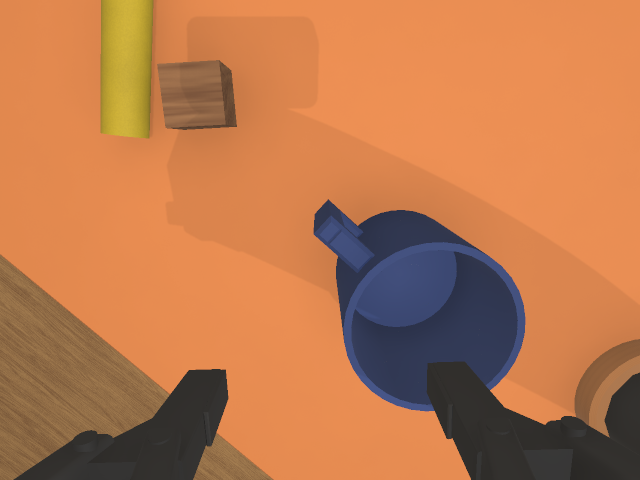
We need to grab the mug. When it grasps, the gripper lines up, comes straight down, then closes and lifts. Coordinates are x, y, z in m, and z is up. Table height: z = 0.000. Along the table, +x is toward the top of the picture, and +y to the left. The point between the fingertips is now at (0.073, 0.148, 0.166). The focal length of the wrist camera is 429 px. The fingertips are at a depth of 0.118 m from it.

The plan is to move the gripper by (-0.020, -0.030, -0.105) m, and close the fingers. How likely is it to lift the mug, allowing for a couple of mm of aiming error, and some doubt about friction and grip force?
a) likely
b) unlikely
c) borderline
a

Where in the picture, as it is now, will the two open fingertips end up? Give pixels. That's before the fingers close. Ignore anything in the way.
(328, 309) and (433, 305)
